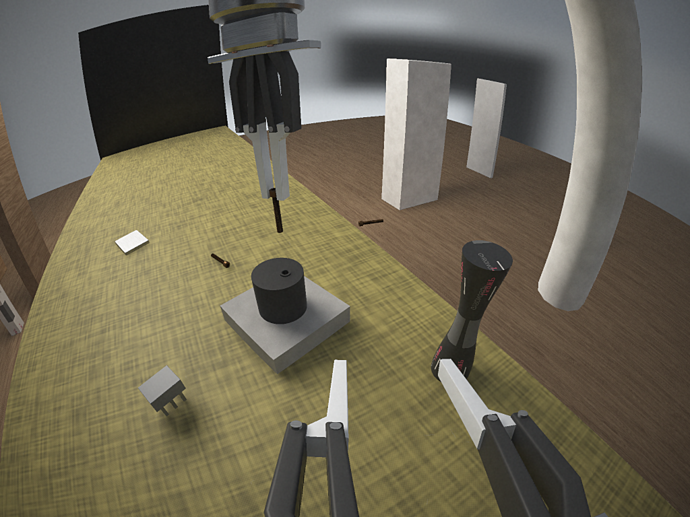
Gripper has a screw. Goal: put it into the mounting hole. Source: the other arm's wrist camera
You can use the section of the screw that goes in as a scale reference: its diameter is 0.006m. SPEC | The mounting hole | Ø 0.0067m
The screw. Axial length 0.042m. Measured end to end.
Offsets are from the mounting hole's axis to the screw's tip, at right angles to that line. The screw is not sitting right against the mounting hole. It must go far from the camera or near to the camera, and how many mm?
Near to the camera, by 3 mm.
